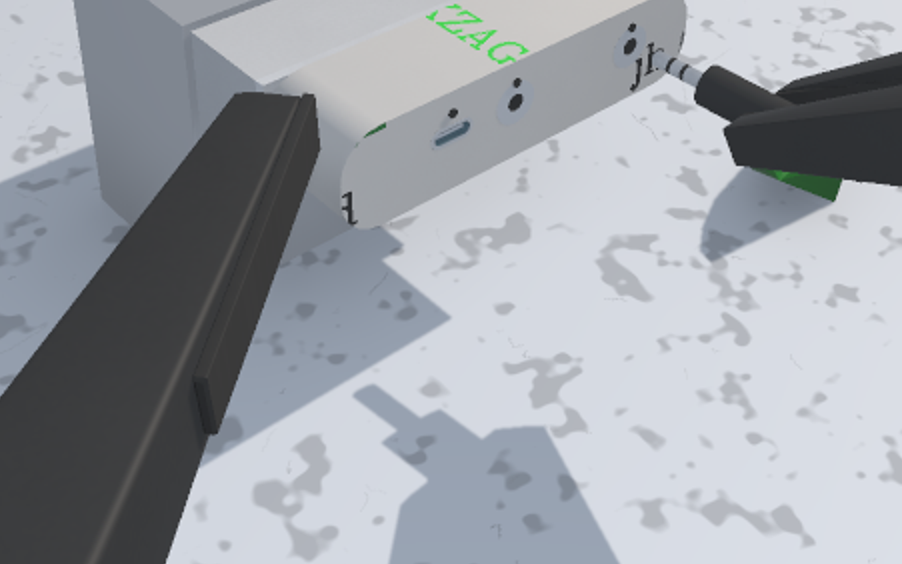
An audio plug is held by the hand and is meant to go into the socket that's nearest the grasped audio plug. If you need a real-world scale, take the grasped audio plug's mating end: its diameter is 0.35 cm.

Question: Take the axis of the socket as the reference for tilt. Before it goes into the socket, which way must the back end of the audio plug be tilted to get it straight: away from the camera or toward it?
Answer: The back end must be tilted 4° toward the camera.
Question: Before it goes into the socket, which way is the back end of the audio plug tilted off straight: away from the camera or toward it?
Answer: The back end is tilted 4° away from the camera.
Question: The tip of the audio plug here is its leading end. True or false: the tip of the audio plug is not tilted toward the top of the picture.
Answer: True
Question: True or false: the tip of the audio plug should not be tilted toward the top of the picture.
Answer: False
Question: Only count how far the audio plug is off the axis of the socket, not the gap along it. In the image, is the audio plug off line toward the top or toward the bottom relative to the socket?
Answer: Toward the top
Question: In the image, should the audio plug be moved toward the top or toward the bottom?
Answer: Bottom
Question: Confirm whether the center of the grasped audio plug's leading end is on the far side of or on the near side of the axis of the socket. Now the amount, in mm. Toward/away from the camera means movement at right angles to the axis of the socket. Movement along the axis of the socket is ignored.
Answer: 1 mm to the far side
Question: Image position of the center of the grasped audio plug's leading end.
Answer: (655,57)
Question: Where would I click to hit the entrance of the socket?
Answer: (629,46)
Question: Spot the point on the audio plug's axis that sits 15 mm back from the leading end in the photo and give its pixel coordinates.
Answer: (712,86)
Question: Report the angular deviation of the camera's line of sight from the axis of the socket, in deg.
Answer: 56
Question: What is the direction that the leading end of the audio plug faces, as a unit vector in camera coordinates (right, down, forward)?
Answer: [-0.76, -0.39, 0.53]
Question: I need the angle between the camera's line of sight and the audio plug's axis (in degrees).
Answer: 61
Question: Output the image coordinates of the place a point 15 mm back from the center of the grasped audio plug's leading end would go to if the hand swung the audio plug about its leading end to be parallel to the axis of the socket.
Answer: (708,88)
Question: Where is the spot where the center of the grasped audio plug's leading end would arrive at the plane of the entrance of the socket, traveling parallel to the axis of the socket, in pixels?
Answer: (633,44)
